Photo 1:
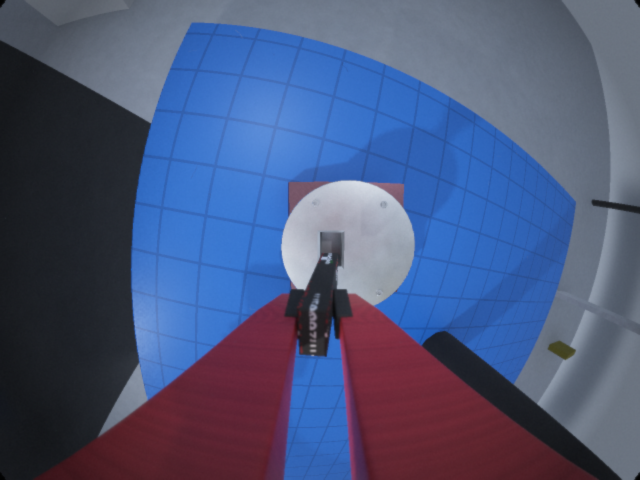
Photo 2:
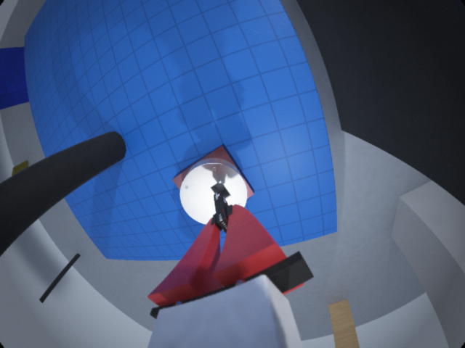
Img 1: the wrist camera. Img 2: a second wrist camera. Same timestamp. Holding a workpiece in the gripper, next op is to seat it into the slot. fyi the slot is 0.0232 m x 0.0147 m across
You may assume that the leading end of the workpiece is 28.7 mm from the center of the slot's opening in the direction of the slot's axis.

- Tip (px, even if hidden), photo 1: (329, 267)
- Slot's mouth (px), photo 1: (330, 250)
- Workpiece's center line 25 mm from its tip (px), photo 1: (325, 284)
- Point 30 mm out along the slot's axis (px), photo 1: (330, 263)
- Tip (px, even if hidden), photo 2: (220, 198)
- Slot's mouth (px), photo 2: (220, 191)
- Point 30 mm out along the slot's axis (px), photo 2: (221, 200)
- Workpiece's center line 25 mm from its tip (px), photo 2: (222, 207)
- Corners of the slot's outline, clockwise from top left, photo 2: (211, 187), (220, 181), (230, 195), (221, 201)
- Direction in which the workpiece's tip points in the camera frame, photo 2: [-0.15, -0.24, 0.96]
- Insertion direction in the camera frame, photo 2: [-0.10, -0.27, 0.96]
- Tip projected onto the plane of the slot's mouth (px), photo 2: (219, 189)
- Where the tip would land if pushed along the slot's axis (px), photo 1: (330, 254)
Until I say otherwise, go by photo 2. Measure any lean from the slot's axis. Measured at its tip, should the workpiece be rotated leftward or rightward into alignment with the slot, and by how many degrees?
Rightward, 3°
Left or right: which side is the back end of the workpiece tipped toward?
Right
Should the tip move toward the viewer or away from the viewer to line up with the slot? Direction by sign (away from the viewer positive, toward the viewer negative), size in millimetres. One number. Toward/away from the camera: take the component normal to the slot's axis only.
2.8
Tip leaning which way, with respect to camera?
Away from the camera.
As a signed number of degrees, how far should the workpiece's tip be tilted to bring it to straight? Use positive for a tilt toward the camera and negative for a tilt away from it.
+2°
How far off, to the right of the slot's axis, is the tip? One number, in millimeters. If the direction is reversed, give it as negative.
-1.4
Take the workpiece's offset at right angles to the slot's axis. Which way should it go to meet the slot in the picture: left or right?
Right
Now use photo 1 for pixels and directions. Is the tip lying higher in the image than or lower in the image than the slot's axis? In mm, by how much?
3.1 mm lower
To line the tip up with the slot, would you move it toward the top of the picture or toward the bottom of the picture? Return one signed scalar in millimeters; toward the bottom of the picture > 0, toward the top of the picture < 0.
-3.1
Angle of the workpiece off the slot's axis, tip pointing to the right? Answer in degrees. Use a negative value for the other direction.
3
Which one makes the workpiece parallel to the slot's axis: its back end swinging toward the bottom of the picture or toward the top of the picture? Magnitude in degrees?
0°
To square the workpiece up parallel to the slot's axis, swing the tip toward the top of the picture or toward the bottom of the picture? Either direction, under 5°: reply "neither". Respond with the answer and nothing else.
neither
